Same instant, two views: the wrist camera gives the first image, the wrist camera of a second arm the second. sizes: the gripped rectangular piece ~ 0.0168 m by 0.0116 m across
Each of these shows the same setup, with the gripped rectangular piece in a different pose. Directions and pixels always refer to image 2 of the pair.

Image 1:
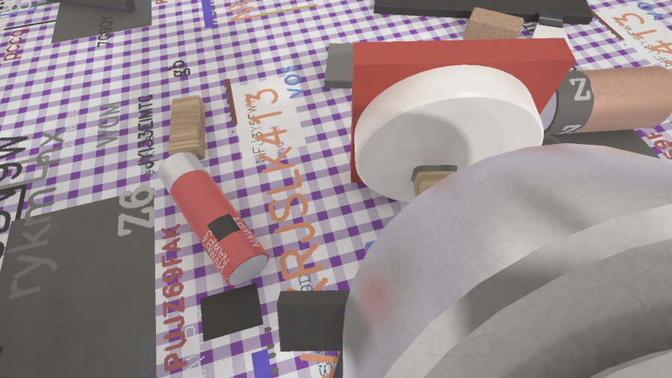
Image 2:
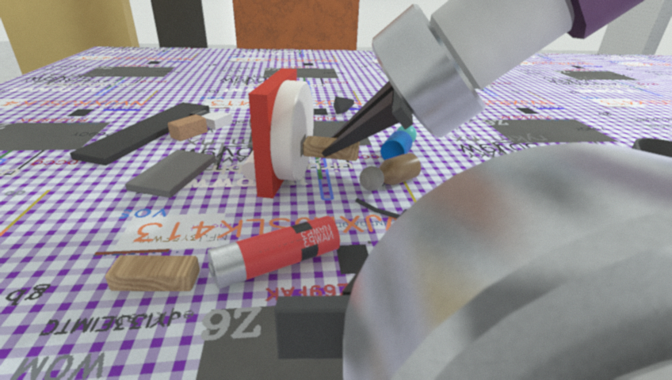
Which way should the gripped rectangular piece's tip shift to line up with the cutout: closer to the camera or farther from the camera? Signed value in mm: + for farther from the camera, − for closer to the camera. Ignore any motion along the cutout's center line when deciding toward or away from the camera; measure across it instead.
0

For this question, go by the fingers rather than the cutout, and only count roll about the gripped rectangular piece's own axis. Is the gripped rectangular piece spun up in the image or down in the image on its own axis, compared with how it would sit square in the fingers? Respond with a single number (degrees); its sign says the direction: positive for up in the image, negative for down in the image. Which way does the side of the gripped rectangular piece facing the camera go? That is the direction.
0

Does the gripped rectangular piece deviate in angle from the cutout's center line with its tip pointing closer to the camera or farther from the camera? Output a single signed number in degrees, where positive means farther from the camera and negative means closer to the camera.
0

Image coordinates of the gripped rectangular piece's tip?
[305, 145]

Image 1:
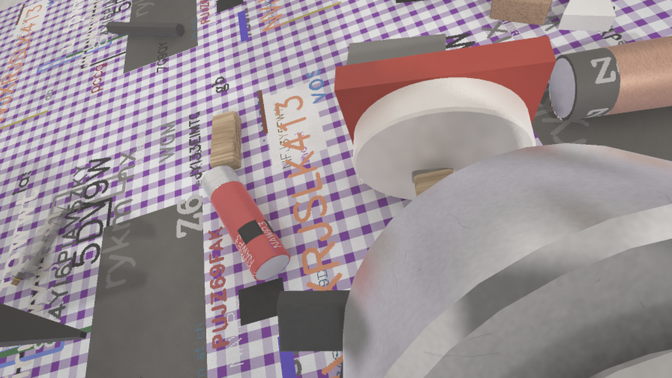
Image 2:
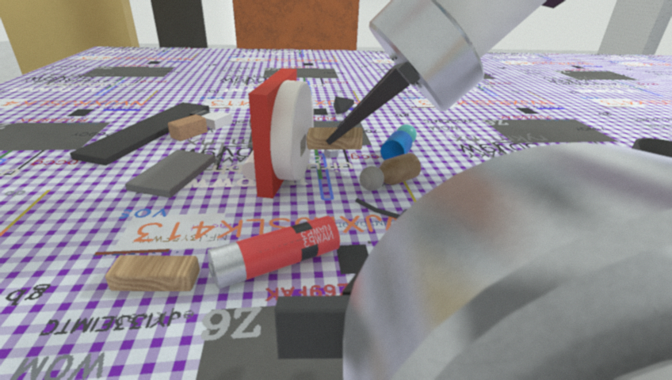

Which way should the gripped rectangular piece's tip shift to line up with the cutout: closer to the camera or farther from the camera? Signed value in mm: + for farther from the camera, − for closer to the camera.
2

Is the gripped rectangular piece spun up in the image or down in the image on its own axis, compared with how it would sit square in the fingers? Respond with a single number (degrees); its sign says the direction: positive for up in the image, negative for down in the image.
-19

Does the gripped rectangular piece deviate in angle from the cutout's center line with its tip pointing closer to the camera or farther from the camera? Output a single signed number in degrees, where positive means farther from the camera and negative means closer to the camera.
-2

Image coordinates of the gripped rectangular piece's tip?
[308, 138]

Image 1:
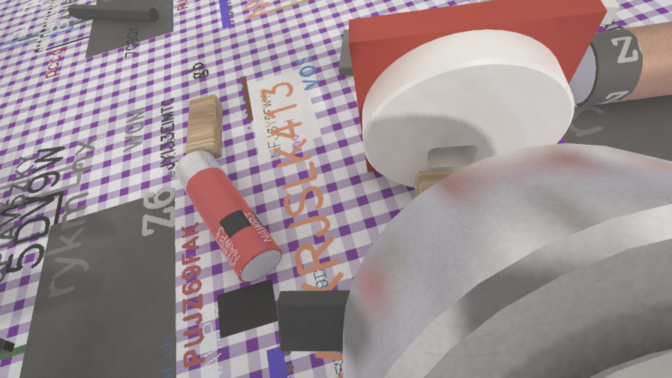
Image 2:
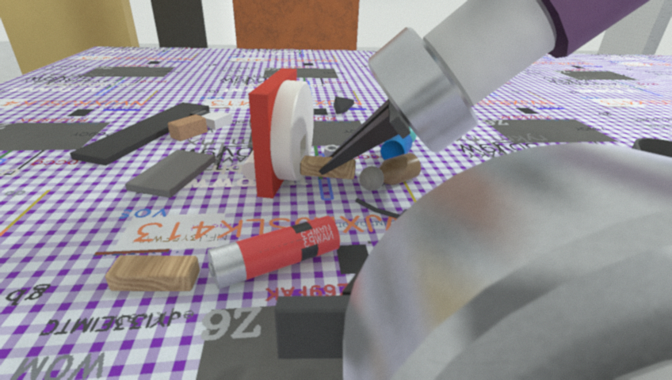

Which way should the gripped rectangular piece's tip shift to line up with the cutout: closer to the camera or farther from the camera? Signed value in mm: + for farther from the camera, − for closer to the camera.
-1

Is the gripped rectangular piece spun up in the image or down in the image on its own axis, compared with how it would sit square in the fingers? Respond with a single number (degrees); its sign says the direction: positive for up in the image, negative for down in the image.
-2

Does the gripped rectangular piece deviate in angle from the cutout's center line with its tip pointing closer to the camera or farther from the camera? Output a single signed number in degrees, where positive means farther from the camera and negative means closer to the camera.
-1

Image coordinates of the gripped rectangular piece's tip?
[302, 164]

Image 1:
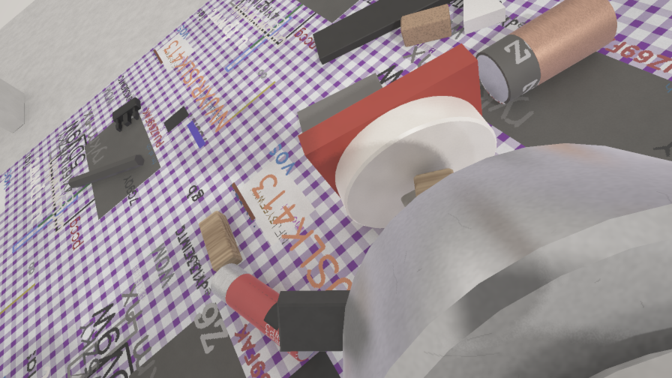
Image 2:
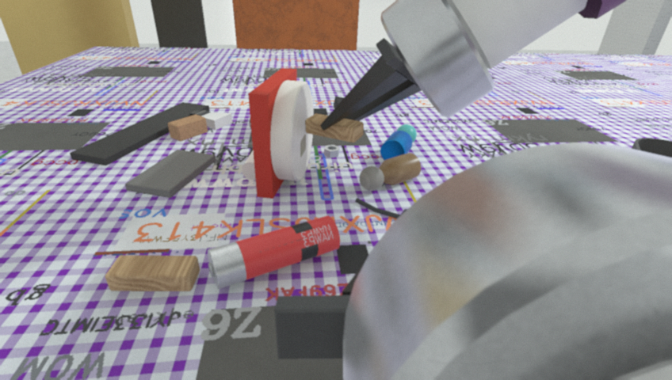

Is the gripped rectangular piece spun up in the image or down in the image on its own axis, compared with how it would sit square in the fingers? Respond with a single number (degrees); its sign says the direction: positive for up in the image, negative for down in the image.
-22

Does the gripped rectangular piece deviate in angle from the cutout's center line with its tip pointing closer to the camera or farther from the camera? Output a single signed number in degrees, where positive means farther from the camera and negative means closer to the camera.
18

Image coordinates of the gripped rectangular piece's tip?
[310, 123]

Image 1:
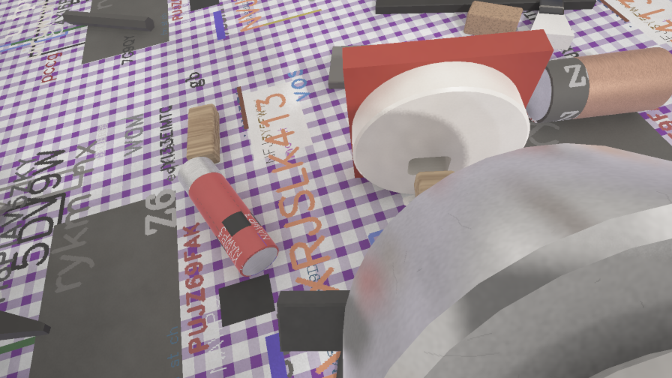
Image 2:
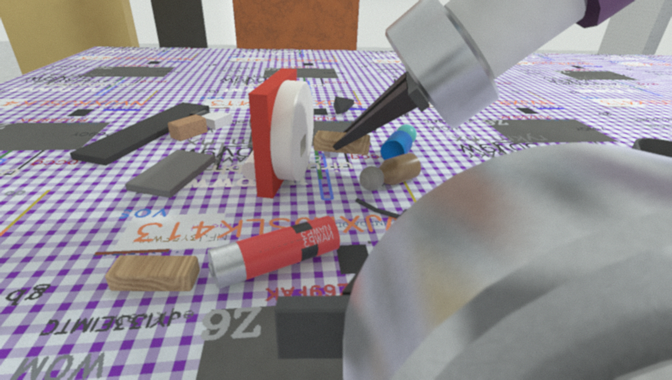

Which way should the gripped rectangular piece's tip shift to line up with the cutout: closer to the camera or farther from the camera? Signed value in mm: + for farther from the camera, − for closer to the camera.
2

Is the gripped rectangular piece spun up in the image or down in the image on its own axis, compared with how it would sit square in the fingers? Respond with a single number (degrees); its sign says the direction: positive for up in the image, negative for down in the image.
-2

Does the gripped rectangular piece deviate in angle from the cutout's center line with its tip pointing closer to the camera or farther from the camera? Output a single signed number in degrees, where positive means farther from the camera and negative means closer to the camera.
0

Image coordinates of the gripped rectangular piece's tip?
[315, 140]

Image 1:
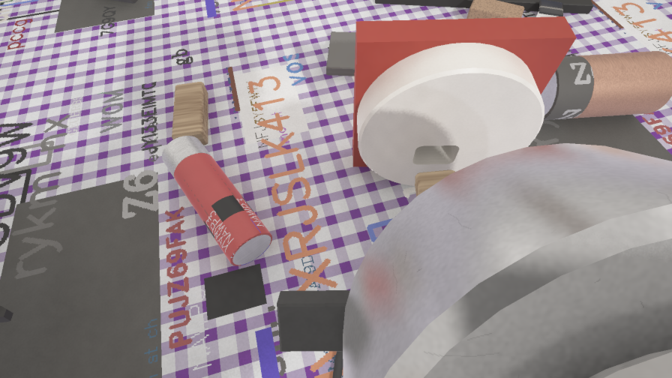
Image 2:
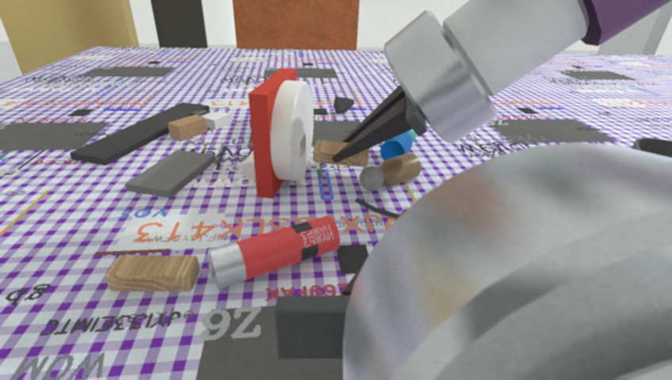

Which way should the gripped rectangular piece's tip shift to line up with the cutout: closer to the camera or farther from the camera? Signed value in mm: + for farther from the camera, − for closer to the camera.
0

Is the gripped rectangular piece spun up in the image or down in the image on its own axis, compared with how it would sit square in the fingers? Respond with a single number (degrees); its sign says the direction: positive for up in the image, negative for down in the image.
-8

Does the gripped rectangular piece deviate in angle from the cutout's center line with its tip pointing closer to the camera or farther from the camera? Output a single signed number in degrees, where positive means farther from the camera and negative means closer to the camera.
0

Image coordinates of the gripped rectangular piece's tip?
[314, 150]
